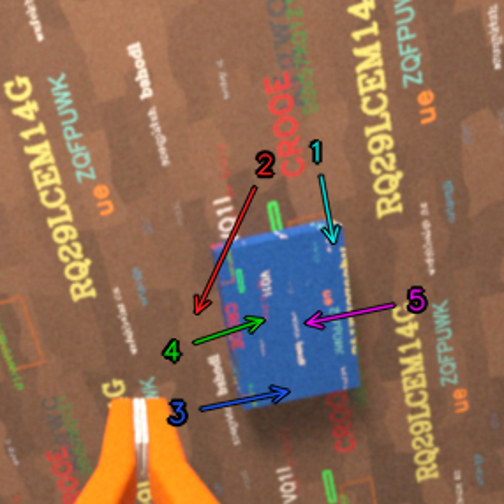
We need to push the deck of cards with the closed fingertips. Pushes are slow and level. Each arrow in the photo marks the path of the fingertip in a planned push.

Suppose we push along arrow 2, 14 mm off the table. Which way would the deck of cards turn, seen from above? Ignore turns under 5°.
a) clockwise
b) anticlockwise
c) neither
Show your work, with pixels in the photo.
The push goes from (254, 187) to (196, 312).
In the photo, it goes mostly down.
The center of mass is at (285, 316).
The push's line passes left of the center of mass.
Pushing down, left of the center of mass, turns it counterclockwise.
Answer: b
